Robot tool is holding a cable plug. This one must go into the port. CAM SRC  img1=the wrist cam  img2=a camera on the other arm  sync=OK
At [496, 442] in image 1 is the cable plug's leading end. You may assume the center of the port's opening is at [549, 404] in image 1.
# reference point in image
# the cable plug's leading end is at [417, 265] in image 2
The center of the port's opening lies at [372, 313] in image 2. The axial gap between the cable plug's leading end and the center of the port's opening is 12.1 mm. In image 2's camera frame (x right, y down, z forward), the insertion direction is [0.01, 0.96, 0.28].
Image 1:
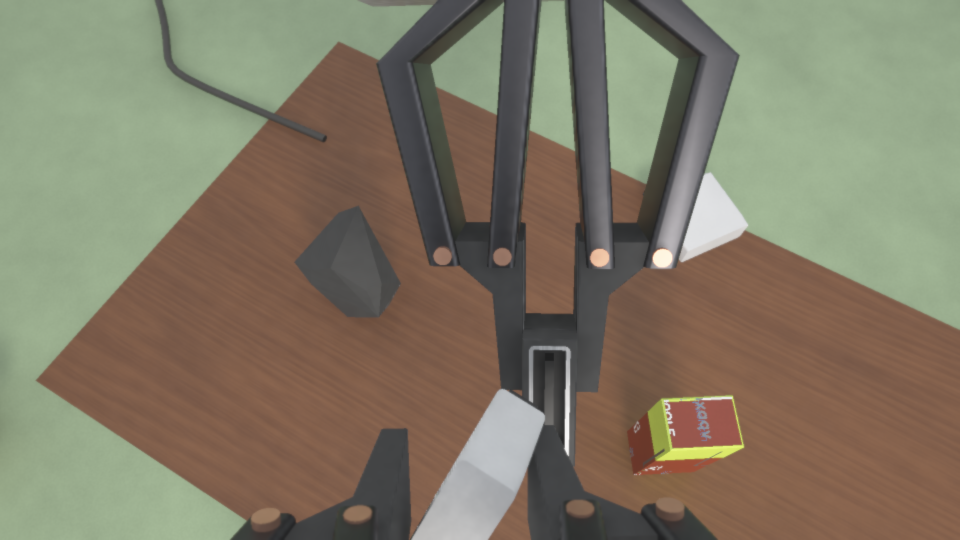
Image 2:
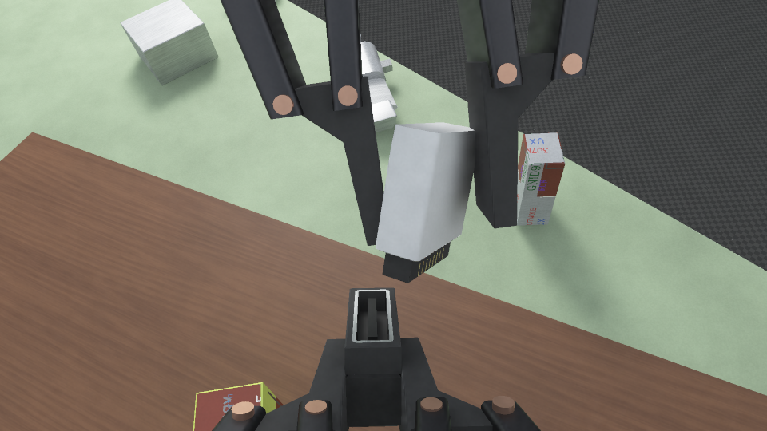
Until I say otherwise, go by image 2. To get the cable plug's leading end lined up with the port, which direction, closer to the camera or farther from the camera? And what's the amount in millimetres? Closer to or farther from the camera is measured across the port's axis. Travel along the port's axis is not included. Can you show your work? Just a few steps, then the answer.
Image 2: leading end at [417, 265], port at [372, 313]
Image 1: leading end at [496, 442], port at [549, 404]
Let g be the gap along the axis, d the offset away from image 2's camera, and s the offset to the right in image 2
s ≈ 12.5 mm
In image 2 it looks 13.0 mm out along the axis: 0.89 g + 0.45 d - 0.02 s = 13.0
In image 1 it looks 9.3 mm out along the axis: 0.41 g + 0.91 d - 0.06 s = 9.3
Solving: g = 12.0 mm, d = 5.6 mm
Answer: 5.6 mm closer
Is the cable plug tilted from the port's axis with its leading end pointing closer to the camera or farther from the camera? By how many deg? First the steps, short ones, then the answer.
If it were straight, the cable plug would be seen about 68° from end-on
It's seen about 70° from end-on
Its back end leans 70 - 68 = 2° farther from the camera, so its leading end points closer to the camera
Answer: 2° closer
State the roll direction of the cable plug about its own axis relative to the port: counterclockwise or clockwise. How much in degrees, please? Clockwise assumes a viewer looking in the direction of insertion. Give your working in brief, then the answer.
Across its leading end, its midline runs from [405, 261] to [430, 269]
Matched to the port, that would run from [403, 263] to [430, 266]
So it's rolled about 29° clockwise
Answer: 29° clockwise
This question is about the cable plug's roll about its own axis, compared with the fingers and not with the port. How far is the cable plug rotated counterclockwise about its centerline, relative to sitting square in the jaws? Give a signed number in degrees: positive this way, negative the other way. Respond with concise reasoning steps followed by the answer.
Across its leading end, its midline runs from [405, 261] to [430, 269]
Square in the fingers, that would run from [403, 263] to [430, 266]
So it's rolled about 29° clockwise
Answer: -29
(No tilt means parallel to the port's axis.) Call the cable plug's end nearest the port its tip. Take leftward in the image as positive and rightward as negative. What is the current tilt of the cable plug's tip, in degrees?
9°
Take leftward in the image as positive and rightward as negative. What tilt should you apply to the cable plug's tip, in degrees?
-9°
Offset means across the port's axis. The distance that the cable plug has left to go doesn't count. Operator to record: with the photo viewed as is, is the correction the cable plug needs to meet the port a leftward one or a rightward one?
Leftward
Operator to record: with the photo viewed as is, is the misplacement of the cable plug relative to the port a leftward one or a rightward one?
Rightward
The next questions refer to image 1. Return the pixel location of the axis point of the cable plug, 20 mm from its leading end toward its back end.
[474, 487]
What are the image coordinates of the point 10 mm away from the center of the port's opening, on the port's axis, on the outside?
[549, 421]
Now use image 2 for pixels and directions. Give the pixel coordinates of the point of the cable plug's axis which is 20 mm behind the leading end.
[429, 196]
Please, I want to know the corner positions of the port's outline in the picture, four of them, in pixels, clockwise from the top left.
[358, 291], [385, 290], [389, 340], [356, 340]
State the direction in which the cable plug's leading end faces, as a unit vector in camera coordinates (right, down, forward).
[-0.15, 0.95, 0.26]
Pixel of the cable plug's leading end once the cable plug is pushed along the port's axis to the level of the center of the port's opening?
[417, 304]
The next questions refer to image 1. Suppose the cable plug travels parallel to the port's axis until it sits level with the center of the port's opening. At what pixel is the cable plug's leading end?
[499, 420]
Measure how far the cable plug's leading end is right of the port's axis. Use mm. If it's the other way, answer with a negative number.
-12.4
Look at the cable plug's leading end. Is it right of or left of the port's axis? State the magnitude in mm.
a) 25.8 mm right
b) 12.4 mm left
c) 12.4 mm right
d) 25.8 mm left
b
